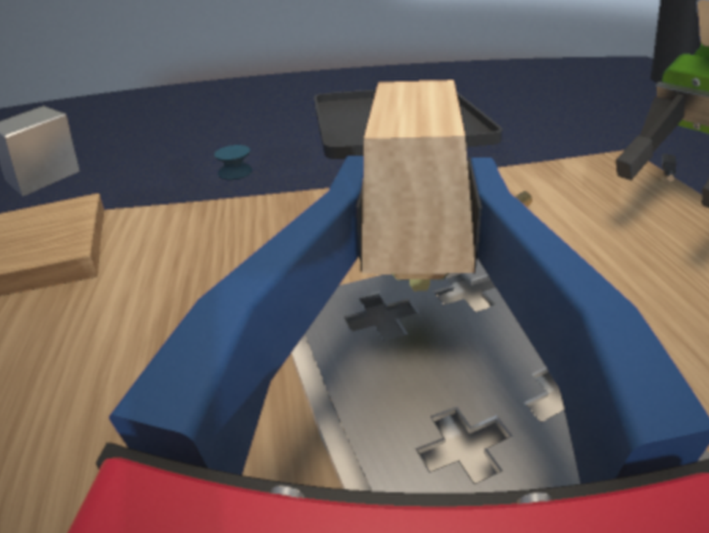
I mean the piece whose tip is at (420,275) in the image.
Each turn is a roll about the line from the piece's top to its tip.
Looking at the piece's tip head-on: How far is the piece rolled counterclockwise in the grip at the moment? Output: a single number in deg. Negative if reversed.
0
